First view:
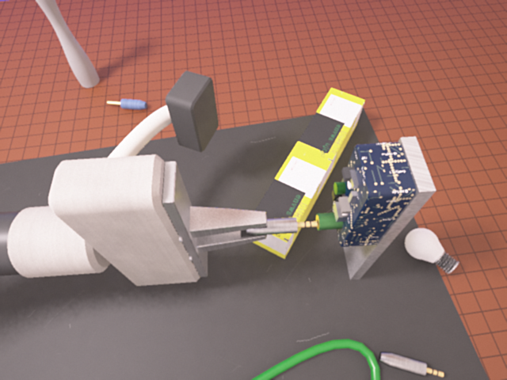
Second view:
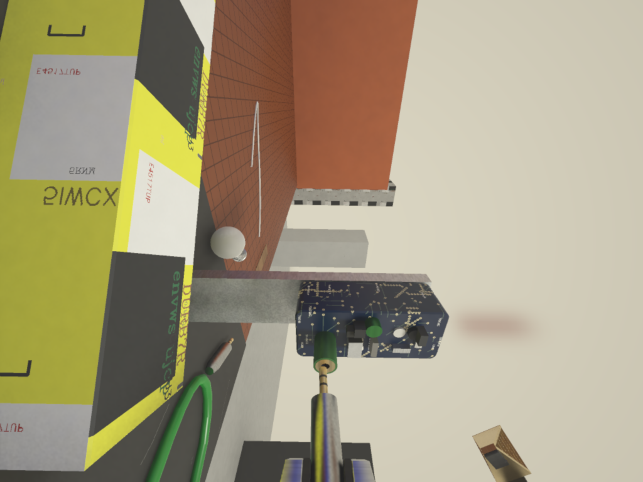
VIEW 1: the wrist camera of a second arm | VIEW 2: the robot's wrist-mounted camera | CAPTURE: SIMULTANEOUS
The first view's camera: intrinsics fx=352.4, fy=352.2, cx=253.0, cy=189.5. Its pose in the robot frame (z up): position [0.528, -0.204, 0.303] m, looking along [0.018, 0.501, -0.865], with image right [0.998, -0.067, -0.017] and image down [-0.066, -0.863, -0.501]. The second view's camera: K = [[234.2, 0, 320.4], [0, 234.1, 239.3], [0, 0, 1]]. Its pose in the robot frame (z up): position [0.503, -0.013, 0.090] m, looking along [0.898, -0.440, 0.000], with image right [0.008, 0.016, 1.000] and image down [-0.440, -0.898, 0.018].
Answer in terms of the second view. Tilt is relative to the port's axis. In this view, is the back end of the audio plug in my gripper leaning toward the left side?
No
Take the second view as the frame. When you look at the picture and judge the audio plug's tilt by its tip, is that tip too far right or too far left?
The tip is too far left.
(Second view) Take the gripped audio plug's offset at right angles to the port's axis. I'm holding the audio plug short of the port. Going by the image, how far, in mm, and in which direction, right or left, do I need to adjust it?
1.2 mm, right
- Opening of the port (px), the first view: (317, 221)
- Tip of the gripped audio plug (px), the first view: (317, 223)
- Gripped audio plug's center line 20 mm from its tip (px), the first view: (286, 225)
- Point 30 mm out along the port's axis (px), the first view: (271, 225)
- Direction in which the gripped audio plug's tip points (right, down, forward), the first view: [1.00, -0.05, 0.05]
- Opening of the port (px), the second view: (325, 366)
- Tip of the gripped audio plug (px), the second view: (322, 367)
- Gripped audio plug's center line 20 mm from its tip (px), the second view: (324, 417)
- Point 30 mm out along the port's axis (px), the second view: (326, 449)
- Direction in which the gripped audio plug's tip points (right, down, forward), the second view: [-0.03, -0.44, 0.90]
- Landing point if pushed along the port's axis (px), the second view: (322, 367)
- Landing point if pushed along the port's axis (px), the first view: (317, 223)
